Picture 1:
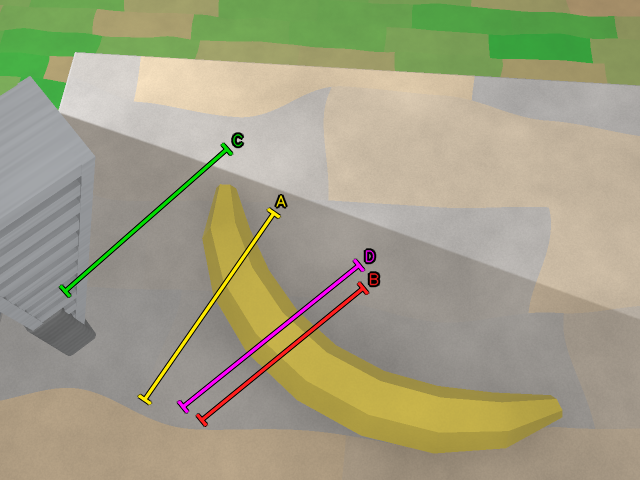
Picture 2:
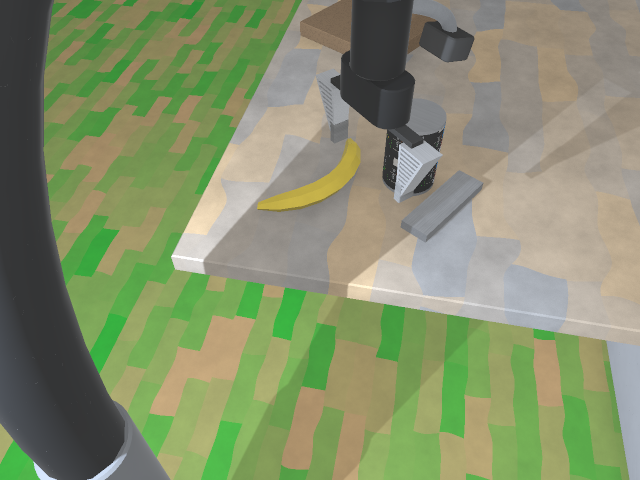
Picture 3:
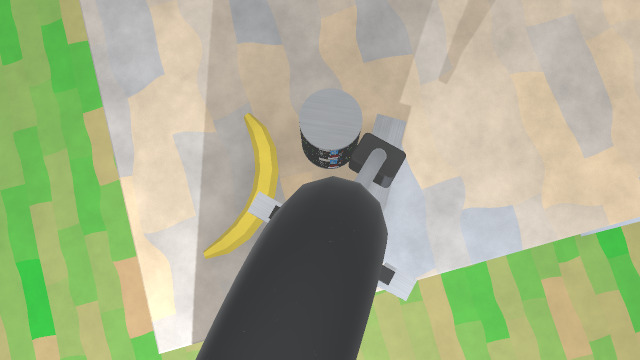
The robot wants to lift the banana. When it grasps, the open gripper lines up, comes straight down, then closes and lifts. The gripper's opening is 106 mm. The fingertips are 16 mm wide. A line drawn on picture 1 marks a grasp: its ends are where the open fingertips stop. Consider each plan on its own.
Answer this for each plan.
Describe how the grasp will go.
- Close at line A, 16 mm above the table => It slips out of the fingers as they lift.
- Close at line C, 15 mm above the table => The fingers miss it, and close on air.
